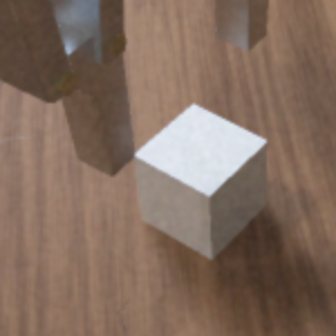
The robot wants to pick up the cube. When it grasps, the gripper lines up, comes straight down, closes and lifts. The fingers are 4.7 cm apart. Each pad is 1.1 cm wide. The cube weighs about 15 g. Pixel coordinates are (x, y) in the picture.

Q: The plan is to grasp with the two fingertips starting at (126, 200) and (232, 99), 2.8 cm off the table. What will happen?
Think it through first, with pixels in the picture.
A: Way in: clear.
Between the pads: nothing. They close 0.2 cm short of it.
Answer: The fingers miss it, and close on air.
